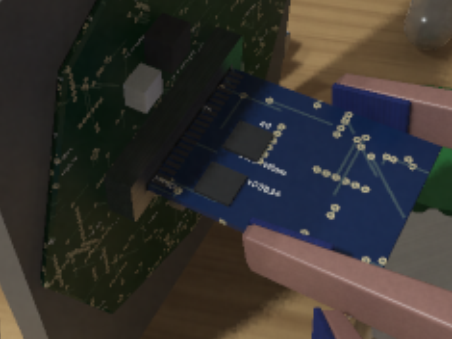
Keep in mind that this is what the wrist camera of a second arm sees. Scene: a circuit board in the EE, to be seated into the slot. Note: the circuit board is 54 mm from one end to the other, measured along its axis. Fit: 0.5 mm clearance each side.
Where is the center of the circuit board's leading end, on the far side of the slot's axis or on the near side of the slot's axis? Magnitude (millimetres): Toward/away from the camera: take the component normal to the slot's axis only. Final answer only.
0.0 mm
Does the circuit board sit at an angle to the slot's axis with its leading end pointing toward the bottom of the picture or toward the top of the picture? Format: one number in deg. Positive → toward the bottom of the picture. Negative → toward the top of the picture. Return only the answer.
0
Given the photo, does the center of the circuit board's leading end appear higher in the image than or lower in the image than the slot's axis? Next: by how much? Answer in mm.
0.0 mm
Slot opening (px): (191, 125)
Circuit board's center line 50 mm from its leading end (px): (391, 207)
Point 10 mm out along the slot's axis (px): (228, 140)
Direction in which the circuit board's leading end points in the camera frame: [-0.86, -0.40, 0.32]
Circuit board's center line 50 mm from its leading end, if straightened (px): (391, 208)
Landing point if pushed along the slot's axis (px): (191, 125)
